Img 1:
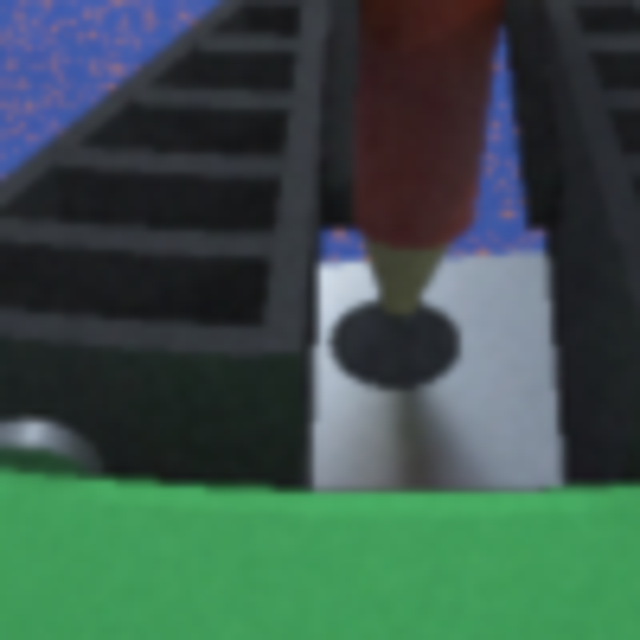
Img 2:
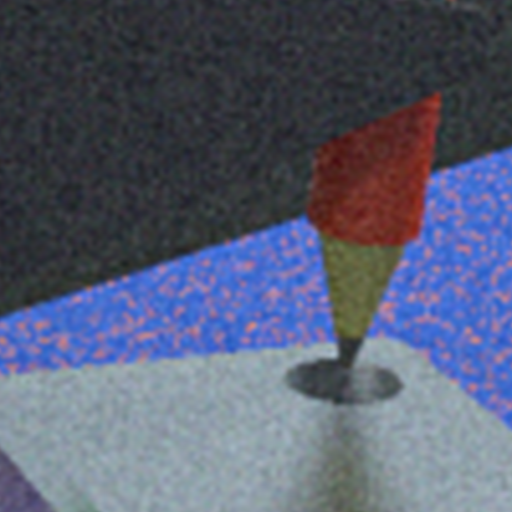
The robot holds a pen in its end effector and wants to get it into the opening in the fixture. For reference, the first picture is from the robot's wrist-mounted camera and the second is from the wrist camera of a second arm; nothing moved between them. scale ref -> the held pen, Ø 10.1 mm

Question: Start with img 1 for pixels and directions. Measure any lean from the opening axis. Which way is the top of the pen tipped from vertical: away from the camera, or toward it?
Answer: away
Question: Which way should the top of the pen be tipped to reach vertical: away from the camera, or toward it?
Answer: toward
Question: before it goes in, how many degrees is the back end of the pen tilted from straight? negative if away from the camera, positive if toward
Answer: -3°
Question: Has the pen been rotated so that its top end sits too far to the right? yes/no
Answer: yes
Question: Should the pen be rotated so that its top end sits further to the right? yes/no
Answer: no
